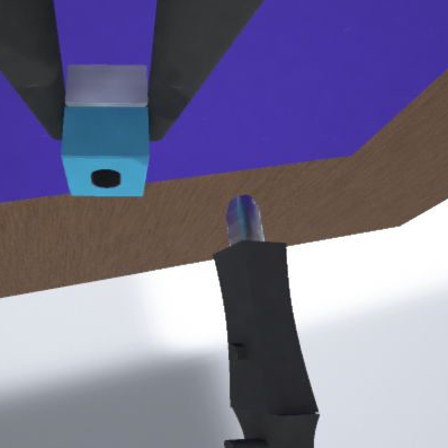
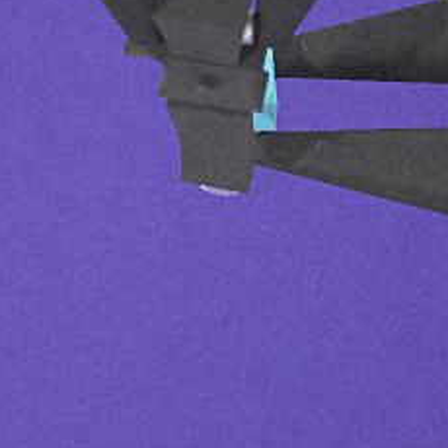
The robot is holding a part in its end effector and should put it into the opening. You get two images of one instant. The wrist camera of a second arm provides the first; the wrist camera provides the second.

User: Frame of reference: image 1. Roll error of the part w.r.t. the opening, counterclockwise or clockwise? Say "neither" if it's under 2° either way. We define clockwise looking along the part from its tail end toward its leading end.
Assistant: Clockwise
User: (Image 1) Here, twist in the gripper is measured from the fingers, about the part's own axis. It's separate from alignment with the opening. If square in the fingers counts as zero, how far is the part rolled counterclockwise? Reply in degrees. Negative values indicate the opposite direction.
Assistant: -11
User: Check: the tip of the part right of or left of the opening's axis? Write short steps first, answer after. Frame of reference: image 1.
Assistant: Leading end at [240, 199], opening at [105, 179]
Gap along the axis ≈ 3.5 mm
Pushed straight in, it lands at [238, 184]
Its miss has a component of 131.7 px right
Scale that way ≈ 4.5 px/mm
Offset = 131.7 / 4.5 = 29.3 mm
Final answer: Right
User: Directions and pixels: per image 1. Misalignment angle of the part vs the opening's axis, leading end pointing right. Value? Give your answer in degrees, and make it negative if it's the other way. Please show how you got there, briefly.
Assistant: Leading end at [240, 199]
30 mm back along its center line: [262, 348]
If it were straight, that would be at [259, 348]
The difference has a component of 3.5 px right
At about 5.44 px/mm, that's 3.5 / 5.44 = 0.6 mm
Its tail end leans asin(0.6 / 30) = 1° that way, so its leading end points left
Final answer: -1
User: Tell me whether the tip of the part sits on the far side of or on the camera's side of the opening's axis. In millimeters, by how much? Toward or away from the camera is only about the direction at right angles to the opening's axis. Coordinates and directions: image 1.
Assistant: Far side, 6.7 mm
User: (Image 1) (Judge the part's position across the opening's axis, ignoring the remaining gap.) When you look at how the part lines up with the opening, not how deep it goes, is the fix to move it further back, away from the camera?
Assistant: No
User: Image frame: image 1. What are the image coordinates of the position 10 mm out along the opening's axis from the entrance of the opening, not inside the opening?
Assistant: [105, 222]
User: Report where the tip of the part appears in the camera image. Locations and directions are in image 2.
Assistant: [221, 187]
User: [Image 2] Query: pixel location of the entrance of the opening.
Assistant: [226, 72]
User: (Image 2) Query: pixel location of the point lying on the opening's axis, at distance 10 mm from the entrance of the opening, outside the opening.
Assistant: [226, 47]
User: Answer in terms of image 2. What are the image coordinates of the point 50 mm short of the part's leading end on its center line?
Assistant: [210, 48]
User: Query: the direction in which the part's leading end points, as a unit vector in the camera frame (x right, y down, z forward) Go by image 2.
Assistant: [0.04, 0.55, 0.84]
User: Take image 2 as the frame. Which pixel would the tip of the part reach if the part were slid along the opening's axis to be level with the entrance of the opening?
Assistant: [221, 194]
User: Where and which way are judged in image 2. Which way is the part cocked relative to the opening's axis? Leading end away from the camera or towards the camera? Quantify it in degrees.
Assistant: Away, 1°
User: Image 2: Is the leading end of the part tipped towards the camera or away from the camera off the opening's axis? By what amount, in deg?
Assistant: Away, 1°
